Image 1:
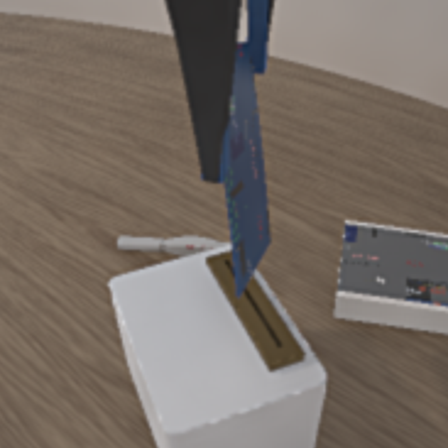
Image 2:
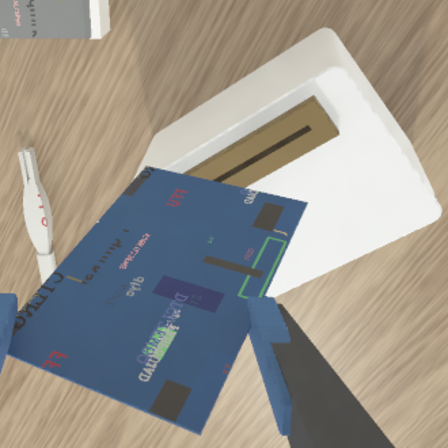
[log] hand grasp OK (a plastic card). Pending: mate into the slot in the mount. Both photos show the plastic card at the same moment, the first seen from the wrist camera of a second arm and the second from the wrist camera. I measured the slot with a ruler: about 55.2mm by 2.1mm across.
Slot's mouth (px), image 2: (238, 168)
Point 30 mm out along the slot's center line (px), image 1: (251, 241)

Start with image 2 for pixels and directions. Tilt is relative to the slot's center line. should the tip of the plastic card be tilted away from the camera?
yes

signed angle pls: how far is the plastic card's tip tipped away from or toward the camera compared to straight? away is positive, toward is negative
-10°

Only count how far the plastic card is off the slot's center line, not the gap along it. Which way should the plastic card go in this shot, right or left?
It should go right.

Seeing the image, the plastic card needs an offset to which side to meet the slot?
The right
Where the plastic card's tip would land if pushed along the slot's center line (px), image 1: (255, 293)

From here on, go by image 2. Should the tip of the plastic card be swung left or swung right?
It should be swung left.

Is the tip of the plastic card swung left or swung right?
It's swung right.

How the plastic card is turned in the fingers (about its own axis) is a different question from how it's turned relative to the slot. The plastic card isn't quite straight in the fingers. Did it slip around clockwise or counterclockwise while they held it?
It slipped around counterclockwise, 4 degrees.

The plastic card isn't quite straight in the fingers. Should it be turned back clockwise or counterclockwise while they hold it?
It should be turned back clockwise, 4 degrees.
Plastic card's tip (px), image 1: (256, 267)
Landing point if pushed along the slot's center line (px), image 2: (226, 165)
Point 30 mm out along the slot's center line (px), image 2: (231, 210)
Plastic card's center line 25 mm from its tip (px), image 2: (192, 228)

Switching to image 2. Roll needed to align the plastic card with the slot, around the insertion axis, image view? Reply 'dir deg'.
ccw 37
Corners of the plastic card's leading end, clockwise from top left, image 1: (268, 243), (270, 243), (240, 296), (238, 296)
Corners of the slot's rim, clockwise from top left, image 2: (171, 204), (307, 125), (311, 130), (175, 208)

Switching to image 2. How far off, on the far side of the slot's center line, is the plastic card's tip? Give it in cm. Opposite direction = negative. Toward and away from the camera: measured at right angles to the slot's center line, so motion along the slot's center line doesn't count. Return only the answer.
-0.05

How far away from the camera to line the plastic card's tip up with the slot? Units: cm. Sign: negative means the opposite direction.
0.05
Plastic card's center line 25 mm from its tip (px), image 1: (250, 206)
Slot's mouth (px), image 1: (251, 300)
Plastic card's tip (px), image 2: (222, 183)

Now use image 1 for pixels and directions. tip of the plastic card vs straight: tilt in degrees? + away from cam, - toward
-17°

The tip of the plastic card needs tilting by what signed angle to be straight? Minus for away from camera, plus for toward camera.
-17°
